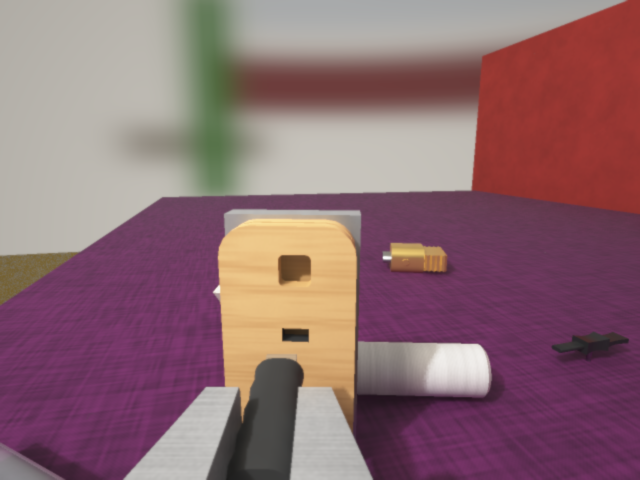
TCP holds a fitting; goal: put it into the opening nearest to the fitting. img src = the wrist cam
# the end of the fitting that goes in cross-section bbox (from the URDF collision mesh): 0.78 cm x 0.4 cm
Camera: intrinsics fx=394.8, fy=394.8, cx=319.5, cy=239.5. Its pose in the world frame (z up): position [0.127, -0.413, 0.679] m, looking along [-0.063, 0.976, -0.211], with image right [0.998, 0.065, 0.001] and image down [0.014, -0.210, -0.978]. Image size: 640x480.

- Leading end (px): (282, 360)
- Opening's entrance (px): (295, 335)
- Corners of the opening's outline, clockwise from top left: (281, 328), (308, 328), (308, 342), (282, 341)
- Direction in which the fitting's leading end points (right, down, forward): [0.00, -0.23, 0.97]
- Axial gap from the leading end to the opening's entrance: 15.8 mm
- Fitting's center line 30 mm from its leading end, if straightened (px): (257, 440)
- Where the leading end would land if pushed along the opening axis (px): (290, 333)
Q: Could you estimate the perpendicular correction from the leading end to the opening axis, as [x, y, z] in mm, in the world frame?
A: [1.5, 0.0, -0.5]
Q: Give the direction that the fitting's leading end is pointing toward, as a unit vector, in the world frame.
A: [-0.06, 1.00, 0.02]
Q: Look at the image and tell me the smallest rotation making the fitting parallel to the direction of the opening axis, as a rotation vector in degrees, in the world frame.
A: [-1, 0, -4]
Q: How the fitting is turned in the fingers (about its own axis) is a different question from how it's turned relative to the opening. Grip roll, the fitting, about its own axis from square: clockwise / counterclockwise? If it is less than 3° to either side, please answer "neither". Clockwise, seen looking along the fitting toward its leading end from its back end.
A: neither
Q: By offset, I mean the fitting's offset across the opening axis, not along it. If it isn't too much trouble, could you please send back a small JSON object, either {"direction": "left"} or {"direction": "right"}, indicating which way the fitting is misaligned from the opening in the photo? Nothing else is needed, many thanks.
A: {"direction": "left"}
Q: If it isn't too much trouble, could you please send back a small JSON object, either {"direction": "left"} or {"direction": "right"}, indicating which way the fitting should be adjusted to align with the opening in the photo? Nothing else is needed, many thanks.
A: {"direction": "right"}
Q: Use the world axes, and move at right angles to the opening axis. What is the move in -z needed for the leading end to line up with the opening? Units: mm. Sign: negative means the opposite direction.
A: 0.5
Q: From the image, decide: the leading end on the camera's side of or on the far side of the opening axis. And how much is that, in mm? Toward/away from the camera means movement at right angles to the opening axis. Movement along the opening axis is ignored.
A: 0.0 mm
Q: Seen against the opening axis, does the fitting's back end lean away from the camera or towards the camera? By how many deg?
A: 0°
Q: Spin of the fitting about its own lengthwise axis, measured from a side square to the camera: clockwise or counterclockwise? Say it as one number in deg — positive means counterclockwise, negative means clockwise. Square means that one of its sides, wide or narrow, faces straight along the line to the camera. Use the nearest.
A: 10
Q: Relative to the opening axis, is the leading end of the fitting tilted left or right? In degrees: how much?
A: Left, 4°
